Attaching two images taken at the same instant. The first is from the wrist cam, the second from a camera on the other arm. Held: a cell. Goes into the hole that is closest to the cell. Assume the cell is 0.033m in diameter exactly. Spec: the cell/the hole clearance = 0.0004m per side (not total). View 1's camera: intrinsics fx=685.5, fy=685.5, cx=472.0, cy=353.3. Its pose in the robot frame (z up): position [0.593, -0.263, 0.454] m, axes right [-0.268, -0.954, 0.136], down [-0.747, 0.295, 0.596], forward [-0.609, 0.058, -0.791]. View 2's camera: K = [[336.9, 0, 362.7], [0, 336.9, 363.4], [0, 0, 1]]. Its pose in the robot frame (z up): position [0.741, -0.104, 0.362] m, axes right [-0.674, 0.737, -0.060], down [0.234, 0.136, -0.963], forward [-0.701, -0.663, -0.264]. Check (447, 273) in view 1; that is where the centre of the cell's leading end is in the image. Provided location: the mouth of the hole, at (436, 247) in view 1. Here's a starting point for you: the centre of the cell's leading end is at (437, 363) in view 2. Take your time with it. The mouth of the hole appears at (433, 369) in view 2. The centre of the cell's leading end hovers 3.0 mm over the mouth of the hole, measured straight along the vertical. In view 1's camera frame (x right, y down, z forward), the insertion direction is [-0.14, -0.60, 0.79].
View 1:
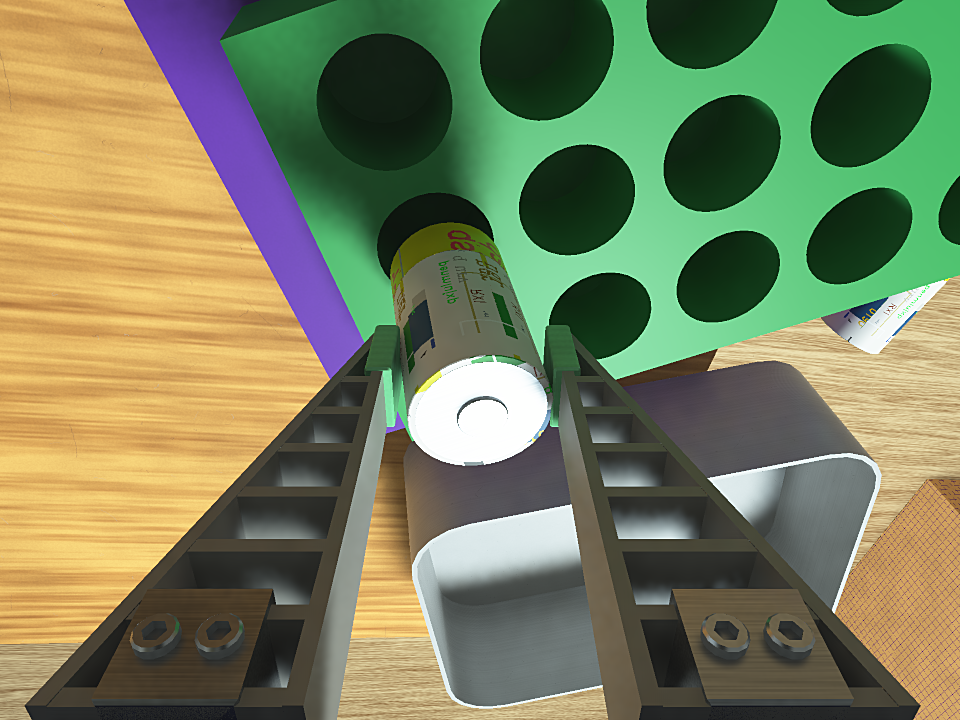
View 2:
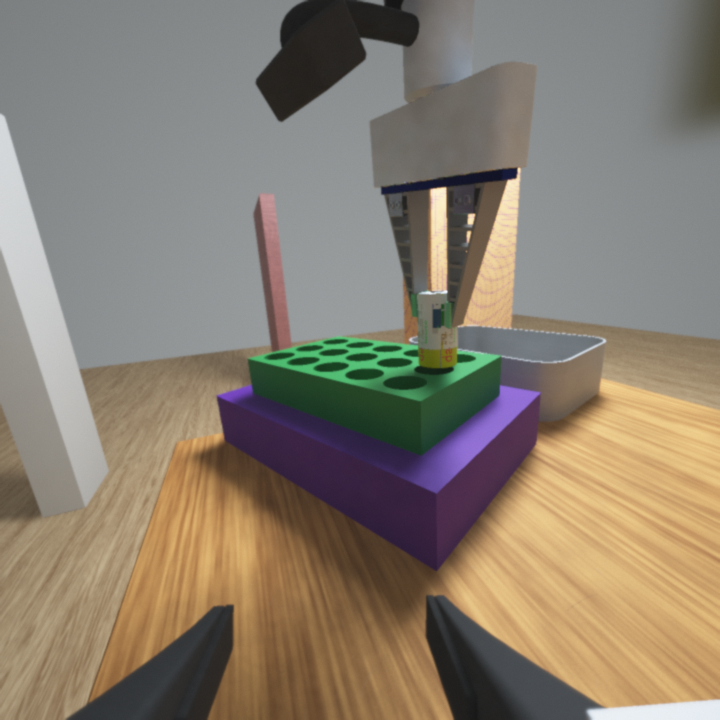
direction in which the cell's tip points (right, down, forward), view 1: [-0.16, -0.61, 0.78]
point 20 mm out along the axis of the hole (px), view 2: (433, 346)
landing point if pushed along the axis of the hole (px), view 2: (437, 366)
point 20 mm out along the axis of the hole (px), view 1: (443, 283)
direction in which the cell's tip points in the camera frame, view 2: [0.06, 0.97, 0.24]
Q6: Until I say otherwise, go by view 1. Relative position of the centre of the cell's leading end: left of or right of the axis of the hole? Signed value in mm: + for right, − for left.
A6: 1.6
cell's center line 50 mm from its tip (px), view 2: (437, 305)
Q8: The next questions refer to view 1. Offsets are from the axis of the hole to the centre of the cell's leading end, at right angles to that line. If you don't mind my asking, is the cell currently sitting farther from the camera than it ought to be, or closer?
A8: farther
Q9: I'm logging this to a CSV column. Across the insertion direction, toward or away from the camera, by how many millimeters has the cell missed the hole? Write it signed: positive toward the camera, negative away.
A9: -7.3
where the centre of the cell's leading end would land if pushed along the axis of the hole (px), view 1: (445, 268)
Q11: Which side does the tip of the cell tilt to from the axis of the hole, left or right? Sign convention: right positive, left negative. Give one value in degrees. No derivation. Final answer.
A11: -1
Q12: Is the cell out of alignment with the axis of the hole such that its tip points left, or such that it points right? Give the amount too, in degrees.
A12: left, 1 degree
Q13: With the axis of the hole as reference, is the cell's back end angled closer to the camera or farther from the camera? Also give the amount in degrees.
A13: farther, 1 degree
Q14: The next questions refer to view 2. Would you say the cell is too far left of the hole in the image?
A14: No
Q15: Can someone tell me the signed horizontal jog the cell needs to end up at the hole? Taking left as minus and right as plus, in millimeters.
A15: -3.2 mm
